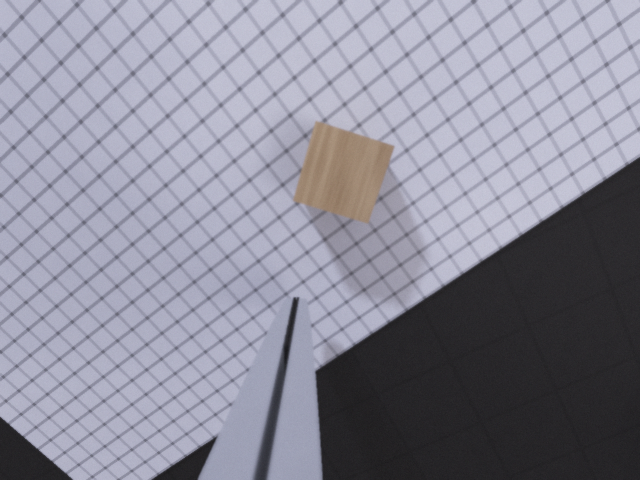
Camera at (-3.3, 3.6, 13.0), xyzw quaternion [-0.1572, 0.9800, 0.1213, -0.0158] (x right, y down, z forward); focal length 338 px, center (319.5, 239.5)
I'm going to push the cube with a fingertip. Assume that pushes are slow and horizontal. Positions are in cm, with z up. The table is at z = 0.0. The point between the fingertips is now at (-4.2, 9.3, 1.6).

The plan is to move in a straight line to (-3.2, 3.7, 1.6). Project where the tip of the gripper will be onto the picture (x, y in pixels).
(319, 158)

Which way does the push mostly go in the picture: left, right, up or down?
up

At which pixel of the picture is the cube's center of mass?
(340, 172)

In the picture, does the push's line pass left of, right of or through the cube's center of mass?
Left of it

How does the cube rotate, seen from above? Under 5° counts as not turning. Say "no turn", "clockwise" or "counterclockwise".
clockwise

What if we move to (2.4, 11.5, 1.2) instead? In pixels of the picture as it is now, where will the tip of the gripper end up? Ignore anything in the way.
(116, 310)

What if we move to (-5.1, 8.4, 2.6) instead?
(328, 313)

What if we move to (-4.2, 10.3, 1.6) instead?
(289, 336)

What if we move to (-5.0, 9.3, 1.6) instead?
(318, 320)
